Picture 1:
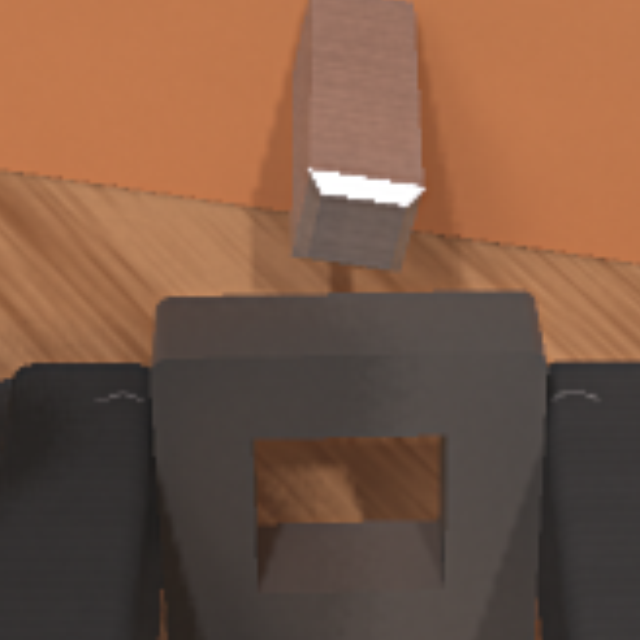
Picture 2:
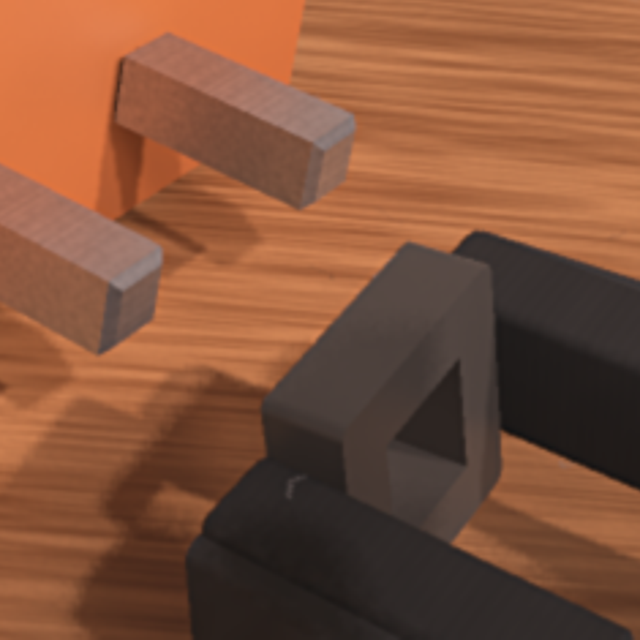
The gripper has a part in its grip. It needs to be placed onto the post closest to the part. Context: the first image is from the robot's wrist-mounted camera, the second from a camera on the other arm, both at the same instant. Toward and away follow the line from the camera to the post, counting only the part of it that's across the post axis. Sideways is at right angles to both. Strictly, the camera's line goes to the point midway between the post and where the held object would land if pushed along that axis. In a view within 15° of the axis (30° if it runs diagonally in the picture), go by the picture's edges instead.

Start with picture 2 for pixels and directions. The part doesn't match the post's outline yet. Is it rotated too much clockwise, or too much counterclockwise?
It's rotated too much counterclockwise.
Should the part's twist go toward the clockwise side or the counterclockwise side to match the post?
clockwise
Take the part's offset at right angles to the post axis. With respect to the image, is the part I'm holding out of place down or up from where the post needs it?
down
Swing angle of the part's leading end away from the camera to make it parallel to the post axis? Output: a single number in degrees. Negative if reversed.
-7
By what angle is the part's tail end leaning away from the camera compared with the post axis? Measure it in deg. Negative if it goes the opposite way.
-7
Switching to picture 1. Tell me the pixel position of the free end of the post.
[356, 231]
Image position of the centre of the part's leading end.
[347, 448]
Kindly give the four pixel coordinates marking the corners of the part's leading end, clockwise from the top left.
[153, 294], [536, 287], [523, 588], [173, 597]
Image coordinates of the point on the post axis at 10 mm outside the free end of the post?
[358, 328]
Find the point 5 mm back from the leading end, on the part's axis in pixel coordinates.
[349, 495]
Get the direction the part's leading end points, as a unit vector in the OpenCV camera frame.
[-0.05, -0.57, 0.82]
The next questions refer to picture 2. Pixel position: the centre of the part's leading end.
[347, 426]
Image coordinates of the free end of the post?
[138, 305]
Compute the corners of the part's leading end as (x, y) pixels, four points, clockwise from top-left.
[408, 234], [425, 447], [285, 621], [256, 402]
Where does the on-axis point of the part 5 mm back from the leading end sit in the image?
[403, 447]
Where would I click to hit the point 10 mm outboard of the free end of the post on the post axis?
[235, 357]
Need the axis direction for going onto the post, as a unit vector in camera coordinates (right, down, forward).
[-0.76, -0.35, 0.54]
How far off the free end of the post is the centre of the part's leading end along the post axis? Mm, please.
21.3 mm
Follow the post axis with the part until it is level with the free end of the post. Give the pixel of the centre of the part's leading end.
[133, 310]
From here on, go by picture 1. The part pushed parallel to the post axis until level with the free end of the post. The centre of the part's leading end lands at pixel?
[345, 231]
